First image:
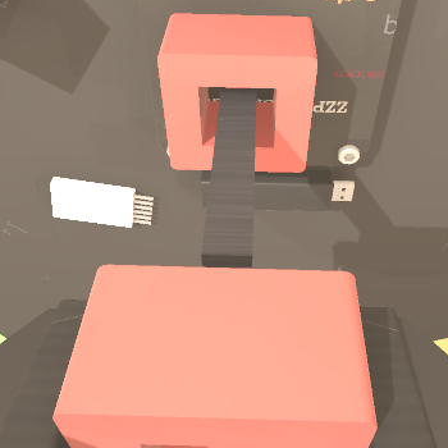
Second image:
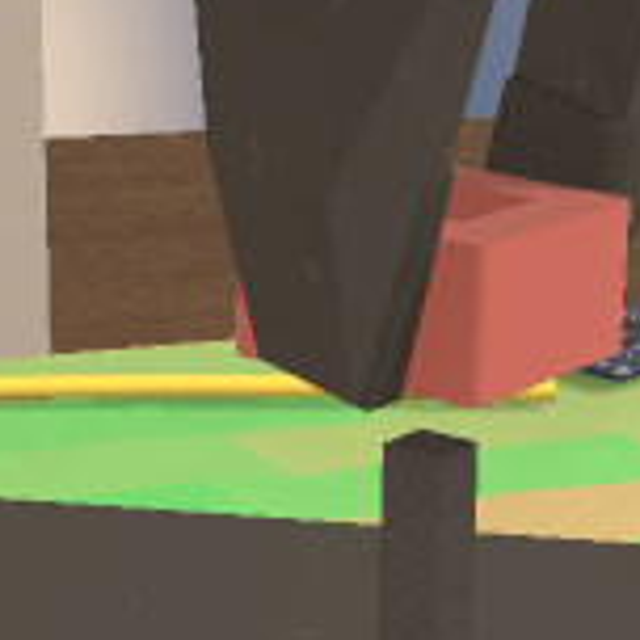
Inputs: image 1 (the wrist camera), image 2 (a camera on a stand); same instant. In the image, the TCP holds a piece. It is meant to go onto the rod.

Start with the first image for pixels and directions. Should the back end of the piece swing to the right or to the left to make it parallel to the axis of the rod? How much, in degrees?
0°

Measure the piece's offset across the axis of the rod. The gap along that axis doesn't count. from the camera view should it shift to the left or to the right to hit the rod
to the left

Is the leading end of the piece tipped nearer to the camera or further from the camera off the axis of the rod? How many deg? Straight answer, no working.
0°

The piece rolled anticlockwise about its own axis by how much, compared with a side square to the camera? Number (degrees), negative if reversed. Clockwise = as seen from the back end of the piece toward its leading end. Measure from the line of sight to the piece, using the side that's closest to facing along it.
3
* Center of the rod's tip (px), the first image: x=227, y=270
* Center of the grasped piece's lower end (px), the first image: x=228, y=332
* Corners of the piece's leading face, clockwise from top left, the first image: x=95, y=262, x=356, y=269, x=326, y=383, x=132, y=378
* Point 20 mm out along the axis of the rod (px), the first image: x=218, y=397
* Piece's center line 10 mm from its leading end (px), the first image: x=223, y=403
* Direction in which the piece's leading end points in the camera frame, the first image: [0.02, -0.66, 0.76]
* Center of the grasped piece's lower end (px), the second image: x=431, y=353
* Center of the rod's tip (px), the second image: x=430, y=442
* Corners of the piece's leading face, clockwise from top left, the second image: x=230, y=354, x=391, y=302, x=625, y=352, x=476, y=410
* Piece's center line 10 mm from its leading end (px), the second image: x=434, y=267
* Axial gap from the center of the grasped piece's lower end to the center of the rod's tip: 10.8 mm
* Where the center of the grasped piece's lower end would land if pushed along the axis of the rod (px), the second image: x=428, y=444
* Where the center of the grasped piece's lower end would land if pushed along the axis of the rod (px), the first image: x=231, y=270

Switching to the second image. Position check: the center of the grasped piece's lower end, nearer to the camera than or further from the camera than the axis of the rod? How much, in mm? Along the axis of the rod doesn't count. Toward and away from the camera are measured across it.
Nearer, 0.7 mm

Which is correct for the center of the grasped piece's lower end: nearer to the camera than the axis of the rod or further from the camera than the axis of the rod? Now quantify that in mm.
Nearer, 0.7 mm
